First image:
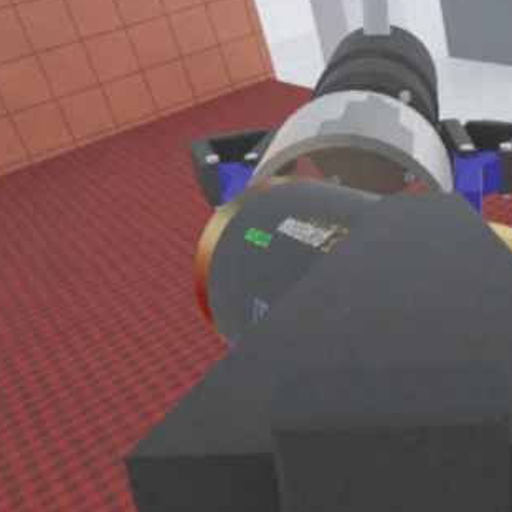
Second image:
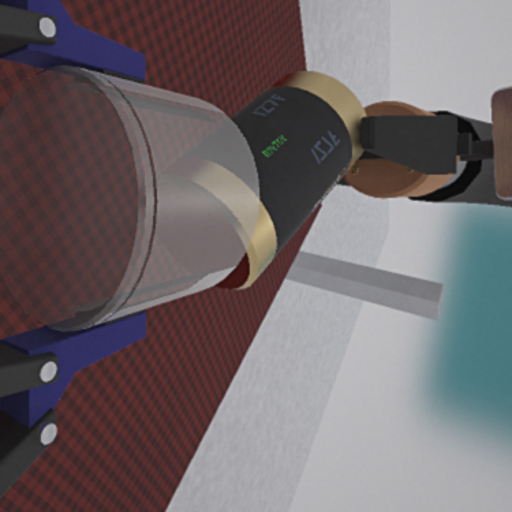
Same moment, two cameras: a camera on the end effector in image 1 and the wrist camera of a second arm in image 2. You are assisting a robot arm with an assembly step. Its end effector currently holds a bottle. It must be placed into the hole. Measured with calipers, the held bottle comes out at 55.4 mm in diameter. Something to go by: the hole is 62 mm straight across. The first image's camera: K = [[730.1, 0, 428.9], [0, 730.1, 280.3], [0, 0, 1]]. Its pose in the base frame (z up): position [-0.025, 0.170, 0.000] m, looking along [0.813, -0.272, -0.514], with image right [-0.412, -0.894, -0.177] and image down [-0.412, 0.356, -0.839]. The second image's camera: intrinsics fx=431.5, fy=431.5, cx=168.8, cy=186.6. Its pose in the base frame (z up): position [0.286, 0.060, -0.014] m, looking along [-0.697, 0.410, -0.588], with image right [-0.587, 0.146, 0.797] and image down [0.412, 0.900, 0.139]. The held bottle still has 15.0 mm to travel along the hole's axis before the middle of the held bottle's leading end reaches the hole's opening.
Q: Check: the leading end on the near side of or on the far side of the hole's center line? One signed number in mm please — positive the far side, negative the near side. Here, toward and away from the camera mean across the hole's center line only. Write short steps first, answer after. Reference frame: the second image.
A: The second image: leading end at [193, 237], hole at [171, 194]
The first image: leading end at [285, 268], hole at [346, 241]
Let g be the gap along the axis, d the offset away from the second image's camera, and s the offset downward in the second image
s ≈ 16.7 mm
In the second image it looks 8.1 mm out along the axis: 0.64 g - 0.77 d + 0.07 s = 8.1
In the first image it looks 11.9 mm out along the axis: 0.43 g + 0.89 d + 0.15 s = 11.9
Solving: g = 14.9 mm, d = 3.4 mm
=> 3.4
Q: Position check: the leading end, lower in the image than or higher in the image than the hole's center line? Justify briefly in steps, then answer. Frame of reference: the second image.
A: Leading end at [193, 237], hole at [171, 194]
Gap along the axis ≈ 15.0 mm
Pushed straight in, it lands at [169, 241]
Its miss has a component of 46.4 px toward the bottom of the picture
Scale that way ≈ 2.78 px/mm
Offset = 46.4 / 2.78 = 16.7 mm
=> Lower
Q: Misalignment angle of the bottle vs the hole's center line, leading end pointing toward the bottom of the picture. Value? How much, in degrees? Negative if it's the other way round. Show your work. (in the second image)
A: Leading end at [193, 237]
50 mm back along its center line: [264, 169]
If it were straight, that would be at [256, 227]
The difference has a component of 56.0 px toward the top of the picture
At about 2.17 px/mm, that's 56.0 / 2.17 = 25.8 mm
Its rear end leans asin(25.8 / 50) = 31° that way, so its leading end points toward the bottom of the picture
=> 31
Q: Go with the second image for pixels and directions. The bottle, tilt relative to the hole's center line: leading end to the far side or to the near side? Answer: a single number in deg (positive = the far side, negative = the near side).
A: 16
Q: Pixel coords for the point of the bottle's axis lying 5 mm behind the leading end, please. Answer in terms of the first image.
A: [292, 271]
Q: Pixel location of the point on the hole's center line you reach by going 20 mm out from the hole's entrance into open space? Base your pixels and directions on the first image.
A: [340, 270]
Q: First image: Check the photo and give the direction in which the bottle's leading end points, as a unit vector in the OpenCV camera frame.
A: [-0.54, -0.21, 0.82]
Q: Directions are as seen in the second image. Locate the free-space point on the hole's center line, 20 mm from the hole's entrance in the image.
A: [203, 193]
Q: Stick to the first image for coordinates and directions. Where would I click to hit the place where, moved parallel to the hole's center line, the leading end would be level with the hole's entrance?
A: [293, 246]
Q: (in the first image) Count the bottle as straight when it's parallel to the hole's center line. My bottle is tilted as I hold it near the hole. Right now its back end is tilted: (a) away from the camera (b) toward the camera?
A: b
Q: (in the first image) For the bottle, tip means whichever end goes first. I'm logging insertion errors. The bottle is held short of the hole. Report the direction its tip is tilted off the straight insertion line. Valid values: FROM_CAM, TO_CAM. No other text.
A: FROM_CAM
